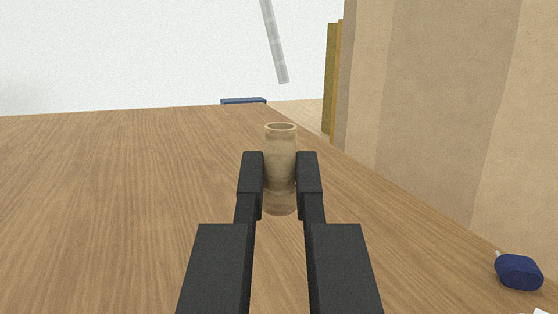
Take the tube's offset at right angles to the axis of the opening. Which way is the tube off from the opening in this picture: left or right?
right
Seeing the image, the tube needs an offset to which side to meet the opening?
The left
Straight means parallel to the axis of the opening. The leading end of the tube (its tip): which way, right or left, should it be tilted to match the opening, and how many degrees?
Left, 15°
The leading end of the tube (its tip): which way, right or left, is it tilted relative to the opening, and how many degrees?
Right, 15°
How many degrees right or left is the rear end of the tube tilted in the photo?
15° left.
